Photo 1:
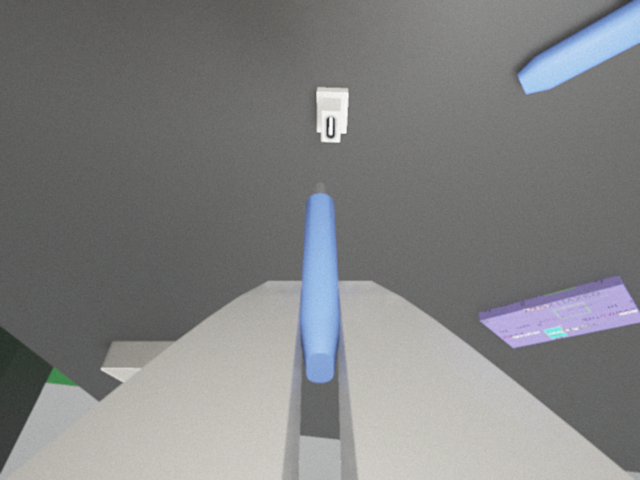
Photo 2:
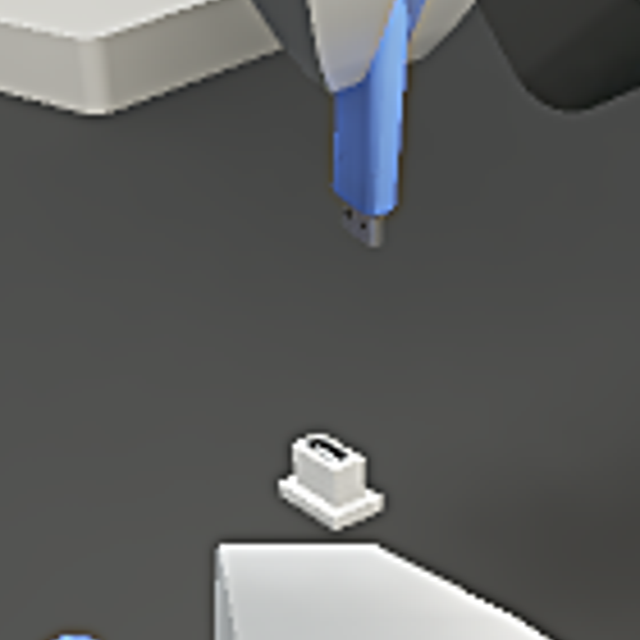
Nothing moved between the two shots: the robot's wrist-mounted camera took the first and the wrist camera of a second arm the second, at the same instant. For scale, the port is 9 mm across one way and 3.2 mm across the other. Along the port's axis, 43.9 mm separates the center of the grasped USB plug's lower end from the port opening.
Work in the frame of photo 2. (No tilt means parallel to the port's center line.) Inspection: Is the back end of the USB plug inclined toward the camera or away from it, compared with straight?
The back end is inclined 14° toward the camera.

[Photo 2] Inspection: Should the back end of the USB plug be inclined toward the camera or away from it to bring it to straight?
The back end should be inclined 14° away from the camera.

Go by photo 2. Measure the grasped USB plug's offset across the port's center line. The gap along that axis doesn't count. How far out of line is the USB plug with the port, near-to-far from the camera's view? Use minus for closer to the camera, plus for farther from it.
-10.2 mm

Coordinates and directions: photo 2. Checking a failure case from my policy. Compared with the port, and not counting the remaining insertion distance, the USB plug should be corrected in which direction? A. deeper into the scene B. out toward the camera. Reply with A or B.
A

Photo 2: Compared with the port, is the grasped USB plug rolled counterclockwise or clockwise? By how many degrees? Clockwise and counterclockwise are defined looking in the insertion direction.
0°

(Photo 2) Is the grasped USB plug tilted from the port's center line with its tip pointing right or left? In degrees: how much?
5° left

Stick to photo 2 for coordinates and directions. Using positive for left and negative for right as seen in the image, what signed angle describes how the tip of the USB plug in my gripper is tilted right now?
5°

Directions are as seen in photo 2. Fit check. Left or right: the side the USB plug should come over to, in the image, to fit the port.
Left

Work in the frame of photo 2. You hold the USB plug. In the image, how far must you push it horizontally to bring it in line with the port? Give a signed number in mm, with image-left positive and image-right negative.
+7.6 mm
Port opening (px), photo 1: (330, 127)
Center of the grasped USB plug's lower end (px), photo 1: (320, 197)
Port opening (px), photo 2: (327, 449)
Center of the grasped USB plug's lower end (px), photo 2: (361, 234)
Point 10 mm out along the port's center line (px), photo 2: (323, 398)
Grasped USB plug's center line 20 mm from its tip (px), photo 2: (367, 126)
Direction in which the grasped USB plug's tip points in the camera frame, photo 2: [0.05, 0.76, 0.65]
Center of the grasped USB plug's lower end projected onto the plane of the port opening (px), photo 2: (374, 477)
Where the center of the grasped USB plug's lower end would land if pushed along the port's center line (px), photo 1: (330, 92)
